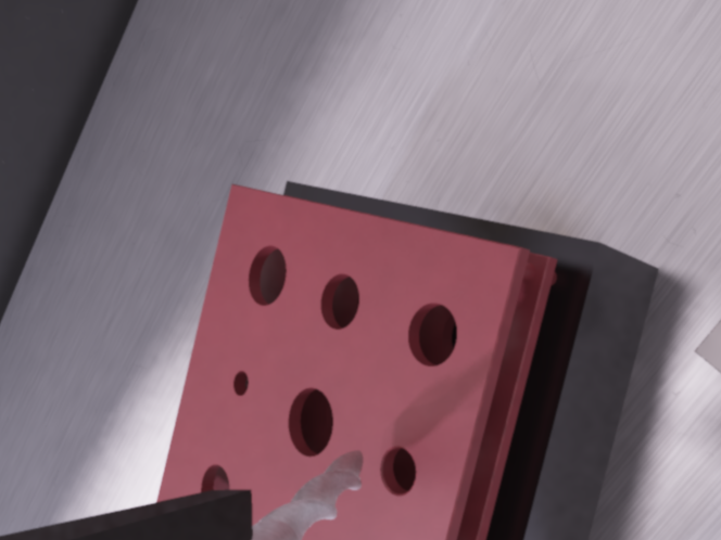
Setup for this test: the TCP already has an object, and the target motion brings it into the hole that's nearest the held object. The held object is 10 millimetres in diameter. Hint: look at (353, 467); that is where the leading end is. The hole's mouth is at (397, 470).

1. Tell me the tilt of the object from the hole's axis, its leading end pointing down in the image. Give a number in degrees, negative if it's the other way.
-10
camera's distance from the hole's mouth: 17.0 cm
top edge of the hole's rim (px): (394, 448)
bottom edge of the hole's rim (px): (401, 494)
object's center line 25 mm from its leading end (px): (329, 491)
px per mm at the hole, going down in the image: 3.7
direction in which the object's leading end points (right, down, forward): [-0.04, 0.09, 0.99]
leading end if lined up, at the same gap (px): (378, 475)
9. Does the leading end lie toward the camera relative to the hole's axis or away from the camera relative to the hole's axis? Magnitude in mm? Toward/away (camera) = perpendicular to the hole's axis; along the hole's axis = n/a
away, 8.9 mm
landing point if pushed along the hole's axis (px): (373, 464)
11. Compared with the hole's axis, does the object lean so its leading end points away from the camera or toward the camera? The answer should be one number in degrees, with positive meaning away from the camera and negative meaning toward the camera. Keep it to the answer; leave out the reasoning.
33
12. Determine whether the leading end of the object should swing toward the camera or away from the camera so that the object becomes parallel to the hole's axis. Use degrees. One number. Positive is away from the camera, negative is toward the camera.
-33
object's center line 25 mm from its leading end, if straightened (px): (274, 483)
